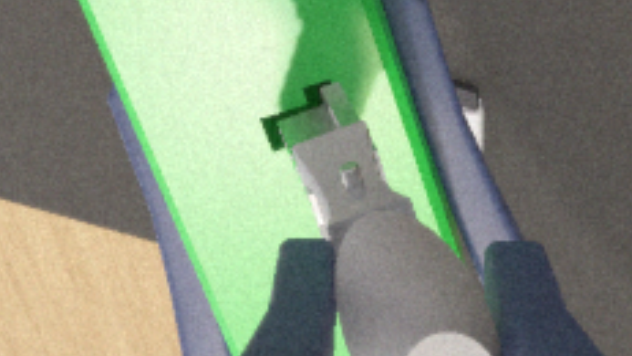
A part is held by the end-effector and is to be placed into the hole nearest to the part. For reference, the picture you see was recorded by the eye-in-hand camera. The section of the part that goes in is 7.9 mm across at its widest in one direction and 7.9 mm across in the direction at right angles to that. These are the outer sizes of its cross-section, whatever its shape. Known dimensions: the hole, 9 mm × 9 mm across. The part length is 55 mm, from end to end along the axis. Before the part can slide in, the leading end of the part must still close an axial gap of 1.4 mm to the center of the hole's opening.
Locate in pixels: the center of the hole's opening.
[303, 124]

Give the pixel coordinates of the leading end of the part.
[314, 122]

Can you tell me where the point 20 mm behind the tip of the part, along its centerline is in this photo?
[353, 200]

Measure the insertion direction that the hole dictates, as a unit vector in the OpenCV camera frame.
[-0.06, -0.41, 0.91]

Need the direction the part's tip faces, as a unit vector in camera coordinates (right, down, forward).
[-0.20, -0.29, 0.93]

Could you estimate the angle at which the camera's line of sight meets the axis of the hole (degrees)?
30

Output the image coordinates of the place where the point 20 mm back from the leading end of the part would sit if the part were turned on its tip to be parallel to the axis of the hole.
[324, 223]

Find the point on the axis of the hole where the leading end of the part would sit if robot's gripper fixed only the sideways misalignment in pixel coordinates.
[304, 130]

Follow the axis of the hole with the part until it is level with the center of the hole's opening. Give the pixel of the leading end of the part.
[313, 116]

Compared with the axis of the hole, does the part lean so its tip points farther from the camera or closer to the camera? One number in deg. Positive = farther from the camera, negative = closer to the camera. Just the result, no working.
6

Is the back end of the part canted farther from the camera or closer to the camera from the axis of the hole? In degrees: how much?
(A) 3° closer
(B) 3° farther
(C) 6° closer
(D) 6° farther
C

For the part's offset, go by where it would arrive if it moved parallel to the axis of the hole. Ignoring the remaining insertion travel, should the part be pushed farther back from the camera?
Yes.

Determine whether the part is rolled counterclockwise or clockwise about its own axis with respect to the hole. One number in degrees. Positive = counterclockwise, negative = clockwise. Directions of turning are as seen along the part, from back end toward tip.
-2

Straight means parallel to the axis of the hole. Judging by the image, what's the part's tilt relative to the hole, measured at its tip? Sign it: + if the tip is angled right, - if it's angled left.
-9°

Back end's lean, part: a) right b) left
a
